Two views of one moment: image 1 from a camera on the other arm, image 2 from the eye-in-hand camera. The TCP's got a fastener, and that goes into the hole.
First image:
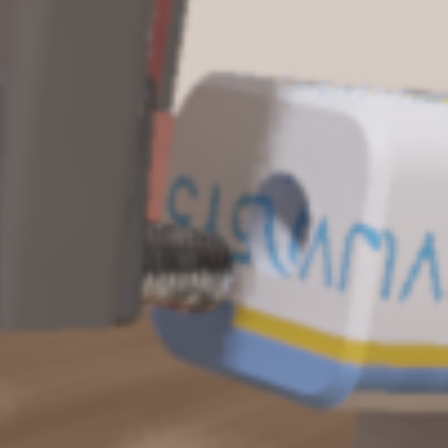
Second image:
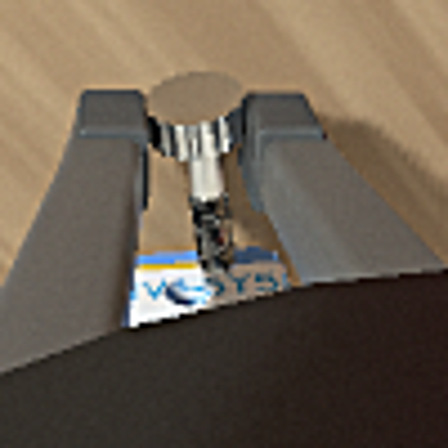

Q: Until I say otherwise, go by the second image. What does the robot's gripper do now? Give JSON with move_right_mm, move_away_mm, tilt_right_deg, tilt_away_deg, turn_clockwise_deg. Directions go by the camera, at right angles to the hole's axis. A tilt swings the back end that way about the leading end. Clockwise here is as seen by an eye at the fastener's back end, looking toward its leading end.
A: {"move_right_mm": -4.6, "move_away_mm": -4.8, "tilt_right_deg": 6, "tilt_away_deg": 7, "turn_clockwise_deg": 0}
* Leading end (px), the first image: [207, 273]
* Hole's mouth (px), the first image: [278, 224]
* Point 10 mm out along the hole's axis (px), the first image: [160, 216]
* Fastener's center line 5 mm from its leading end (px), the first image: [155, 263]
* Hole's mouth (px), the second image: [188, 291]
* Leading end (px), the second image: [217, 262]
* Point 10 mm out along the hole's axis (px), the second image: [186, 236]
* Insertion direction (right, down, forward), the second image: [0.08, 0.91, 0.42]
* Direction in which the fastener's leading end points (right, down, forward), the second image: [0.18, 0.84, 0.51]
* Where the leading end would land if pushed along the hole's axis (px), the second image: [218, 272]
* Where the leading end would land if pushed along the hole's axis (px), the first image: [228, 274]

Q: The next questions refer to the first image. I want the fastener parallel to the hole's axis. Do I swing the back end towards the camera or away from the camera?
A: Away

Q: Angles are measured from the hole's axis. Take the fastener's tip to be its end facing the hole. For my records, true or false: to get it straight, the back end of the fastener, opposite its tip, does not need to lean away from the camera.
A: False
